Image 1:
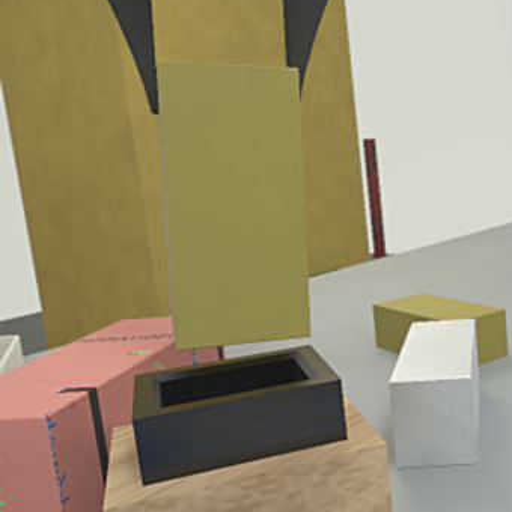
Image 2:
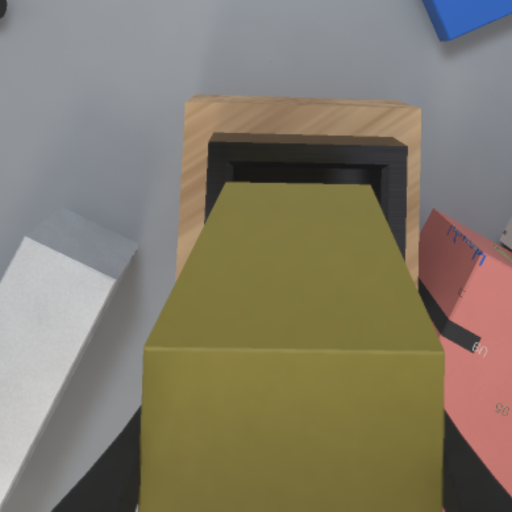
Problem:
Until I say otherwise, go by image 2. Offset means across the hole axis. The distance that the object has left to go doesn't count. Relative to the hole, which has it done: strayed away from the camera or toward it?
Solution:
toward
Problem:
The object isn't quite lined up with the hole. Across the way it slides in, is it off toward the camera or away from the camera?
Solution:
toward
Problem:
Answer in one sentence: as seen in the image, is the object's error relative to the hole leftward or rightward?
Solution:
Its error is leftward.
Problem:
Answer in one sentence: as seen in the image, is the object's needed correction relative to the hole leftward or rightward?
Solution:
Its needed correction is rightward.
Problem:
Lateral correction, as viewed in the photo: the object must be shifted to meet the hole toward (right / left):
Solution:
Right
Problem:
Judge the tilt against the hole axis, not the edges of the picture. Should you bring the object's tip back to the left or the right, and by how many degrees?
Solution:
The left, 5°
